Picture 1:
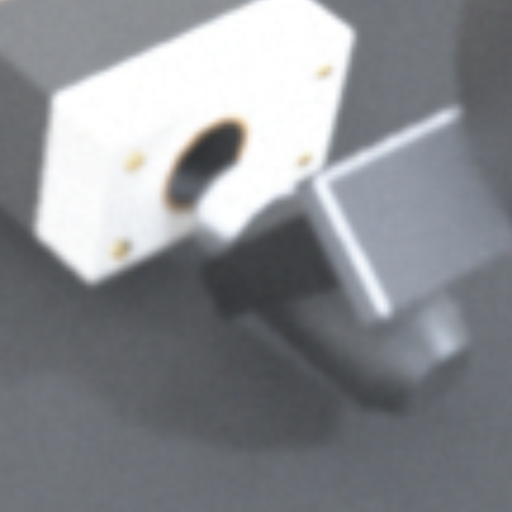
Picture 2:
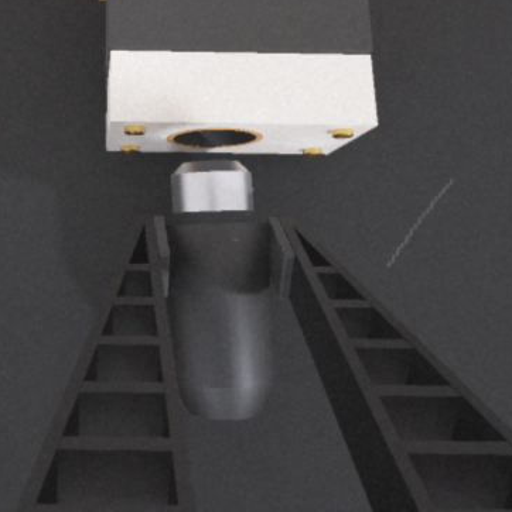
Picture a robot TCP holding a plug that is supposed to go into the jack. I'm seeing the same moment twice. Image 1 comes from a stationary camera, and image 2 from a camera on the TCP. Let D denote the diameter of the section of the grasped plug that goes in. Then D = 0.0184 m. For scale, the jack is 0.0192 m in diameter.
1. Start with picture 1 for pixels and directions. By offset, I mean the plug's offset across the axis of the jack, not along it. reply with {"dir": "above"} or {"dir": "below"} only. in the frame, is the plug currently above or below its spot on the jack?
{"dir": "below"}
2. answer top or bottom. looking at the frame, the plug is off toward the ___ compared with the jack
bottom
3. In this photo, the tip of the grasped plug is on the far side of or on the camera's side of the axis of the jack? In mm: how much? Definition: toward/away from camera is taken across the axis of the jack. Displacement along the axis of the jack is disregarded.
2 mm to the far side
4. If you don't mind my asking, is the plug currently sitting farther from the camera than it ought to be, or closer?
farther
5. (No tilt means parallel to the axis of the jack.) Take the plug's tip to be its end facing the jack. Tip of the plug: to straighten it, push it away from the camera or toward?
Away
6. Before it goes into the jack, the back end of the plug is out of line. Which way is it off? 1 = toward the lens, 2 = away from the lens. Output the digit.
2
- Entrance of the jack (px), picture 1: (206, 162)
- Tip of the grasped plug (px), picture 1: (220, 193)
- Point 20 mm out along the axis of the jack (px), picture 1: (281, 225)
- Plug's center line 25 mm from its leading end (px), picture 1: (317, 278)
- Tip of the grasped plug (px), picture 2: (210, 163)
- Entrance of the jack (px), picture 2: (214, 138)
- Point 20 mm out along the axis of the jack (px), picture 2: (217, 226)
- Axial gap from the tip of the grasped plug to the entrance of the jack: 5 mm
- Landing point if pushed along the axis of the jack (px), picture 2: (209, 141)
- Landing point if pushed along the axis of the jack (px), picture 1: (201, 177)
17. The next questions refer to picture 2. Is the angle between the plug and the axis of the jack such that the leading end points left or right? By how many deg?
1.4° left
